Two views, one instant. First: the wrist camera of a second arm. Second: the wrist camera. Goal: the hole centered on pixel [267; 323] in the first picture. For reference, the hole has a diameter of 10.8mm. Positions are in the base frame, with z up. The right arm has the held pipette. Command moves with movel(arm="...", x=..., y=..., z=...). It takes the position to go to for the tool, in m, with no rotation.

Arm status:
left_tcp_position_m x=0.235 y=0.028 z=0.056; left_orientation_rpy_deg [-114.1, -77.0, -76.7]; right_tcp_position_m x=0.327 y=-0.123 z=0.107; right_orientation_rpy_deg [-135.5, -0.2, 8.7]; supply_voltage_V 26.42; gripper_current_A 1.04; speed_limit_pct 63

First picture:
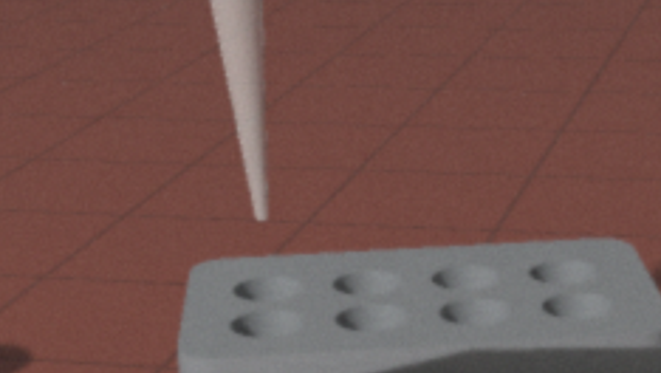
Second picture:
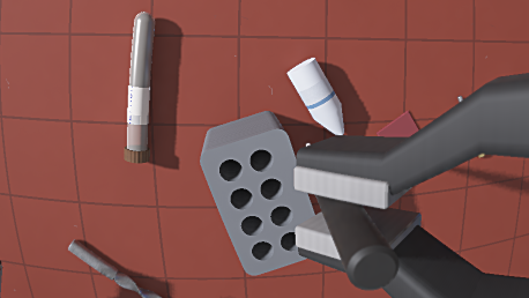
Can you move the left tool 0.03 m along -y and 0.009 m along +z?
movel(arm="left", x=0.235, y=-0.002, z=0.065)

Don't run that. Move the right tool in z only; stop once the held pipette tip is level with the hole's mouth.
movel(arm="right", x=0.327, y=-0.123, z=0.103)

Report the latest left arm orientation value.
[-114.1, -77.0, -76.7]
